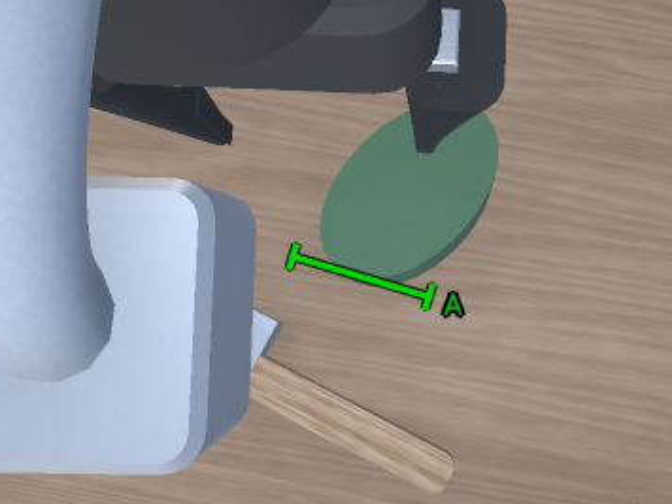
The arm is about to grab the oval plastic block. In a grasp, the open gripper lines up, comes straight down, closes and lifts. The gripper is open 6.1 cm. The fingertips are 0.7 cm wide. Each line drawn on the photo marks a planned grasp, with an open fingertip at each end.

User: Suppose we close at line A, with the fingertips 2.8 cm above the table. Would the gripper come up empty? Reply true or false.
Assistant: true
